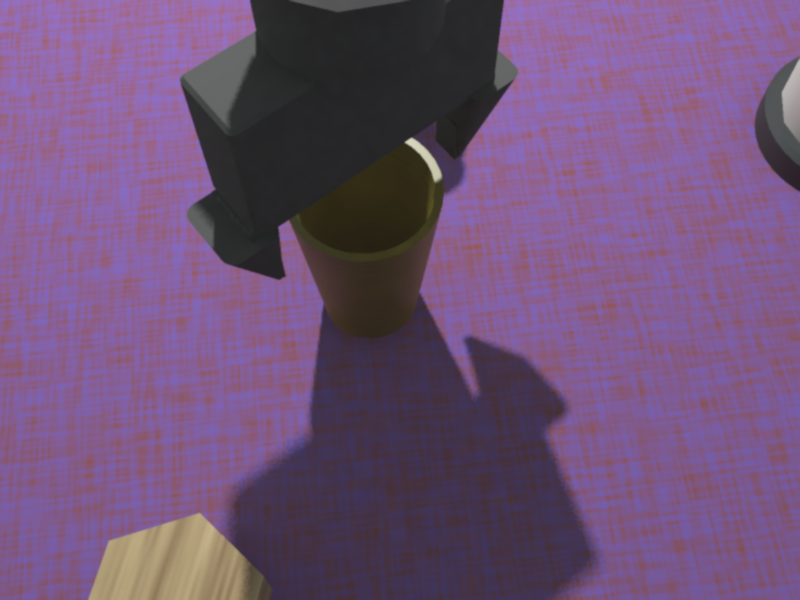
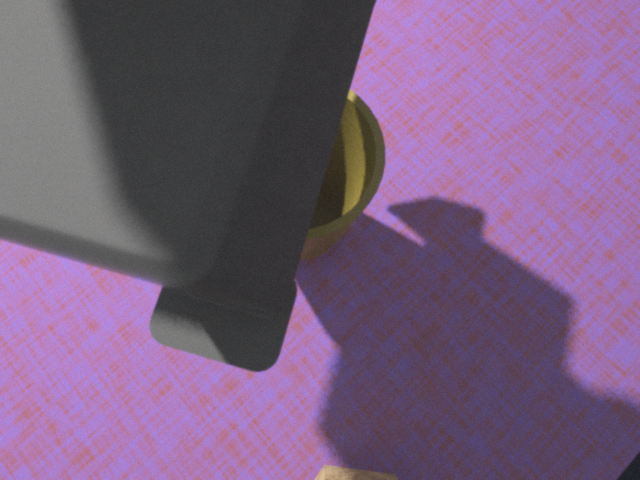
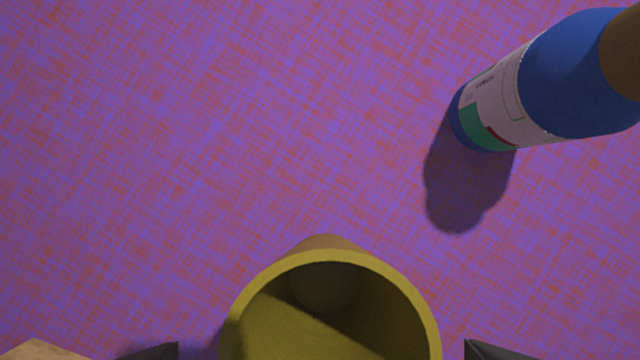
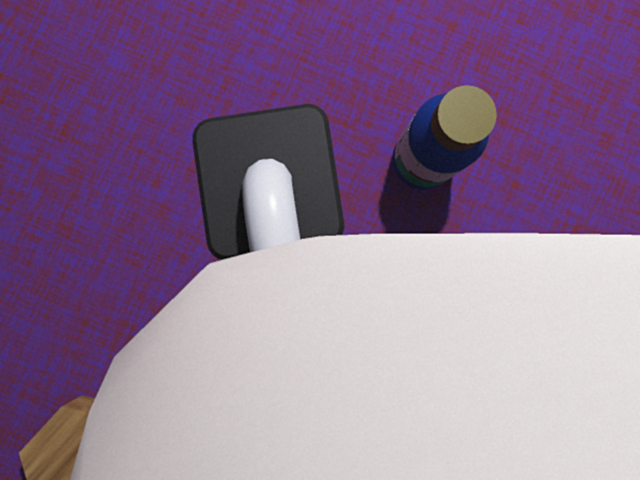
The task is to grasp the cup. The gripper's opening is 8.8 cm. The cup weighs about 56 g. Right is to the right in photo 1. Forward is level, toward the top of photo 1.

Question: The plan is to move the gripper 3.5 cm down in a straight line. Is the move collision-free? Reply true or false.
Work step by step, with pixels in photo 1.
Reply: Path of the gripper's tip: (363, 206) to (366, 247)
Height above the table: 9.0 cm to 5.6 cm
Nothing is in the way.
Answer: true
